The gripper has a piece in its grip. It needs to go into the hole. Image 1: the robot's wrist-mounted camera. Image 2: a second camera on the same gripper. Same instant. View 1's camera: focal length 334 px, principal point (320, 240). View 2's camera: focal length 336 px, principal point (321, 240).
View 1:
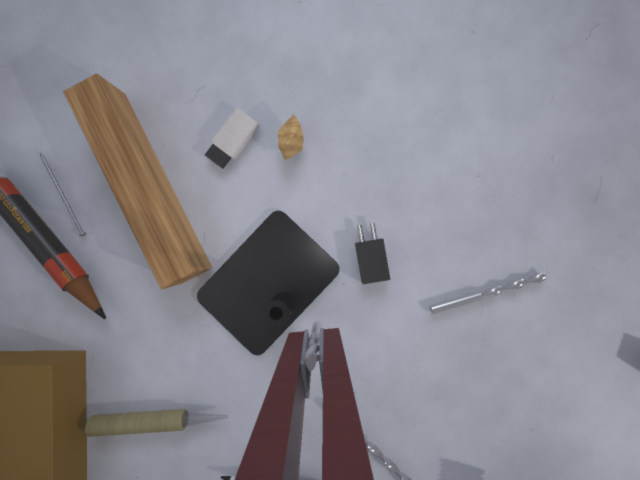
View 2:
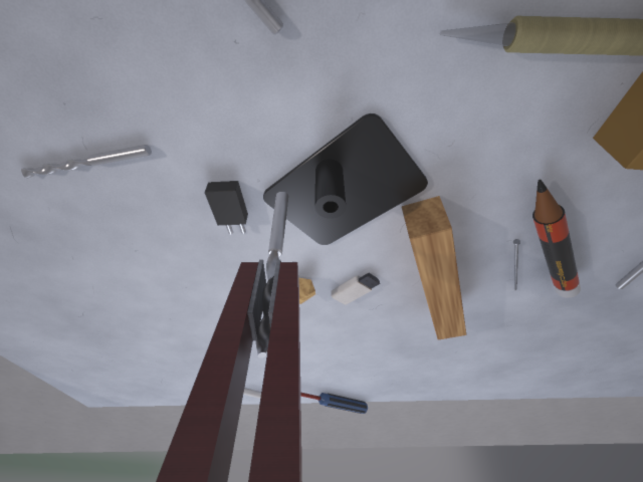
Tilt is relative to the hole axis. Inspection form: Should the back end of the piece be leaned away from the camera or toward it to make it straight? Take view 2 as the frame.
The back end should be leaned 5° toward the camera.

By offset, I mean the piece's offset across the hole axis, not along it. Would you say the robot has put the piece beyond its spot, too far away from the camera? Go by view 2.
No

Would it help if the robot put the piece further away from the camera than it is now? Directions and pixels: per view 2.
Yes

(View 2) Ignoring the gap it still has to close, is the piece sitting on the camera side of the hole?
Yes

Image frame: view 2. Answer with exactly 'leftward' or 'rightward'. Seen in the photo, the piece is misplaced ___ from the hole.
leftward
